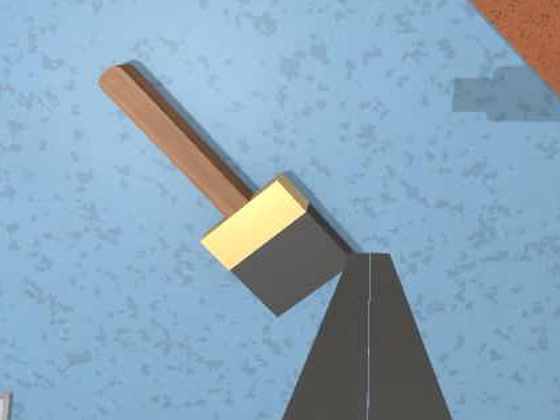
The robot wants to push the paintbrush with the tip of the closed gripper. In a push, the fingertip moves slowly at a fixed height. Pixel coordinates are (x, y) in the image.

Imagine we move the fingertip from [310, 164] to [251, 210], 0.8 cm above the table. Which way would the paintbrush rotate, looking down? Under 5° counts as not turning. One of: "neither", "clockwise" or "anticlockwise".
neither
